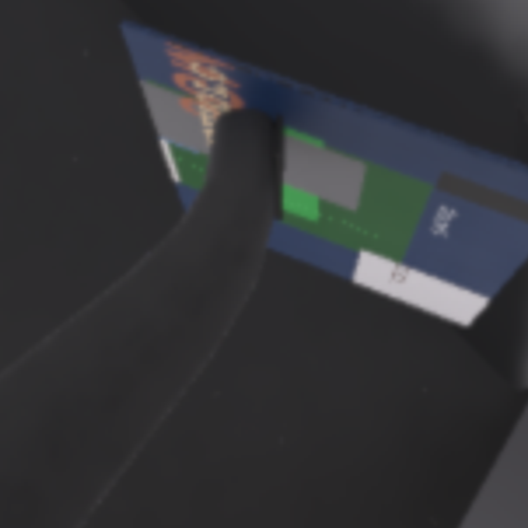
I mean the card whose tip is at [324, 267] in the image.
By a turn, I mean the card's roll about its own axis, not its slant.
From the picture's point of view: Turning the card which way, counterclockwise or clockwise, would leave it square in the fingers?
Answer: Counterclockwise
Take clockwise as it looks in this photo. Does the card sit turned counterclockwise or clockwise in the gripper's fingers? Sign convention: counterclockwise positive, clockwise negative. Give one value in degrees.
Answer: -21
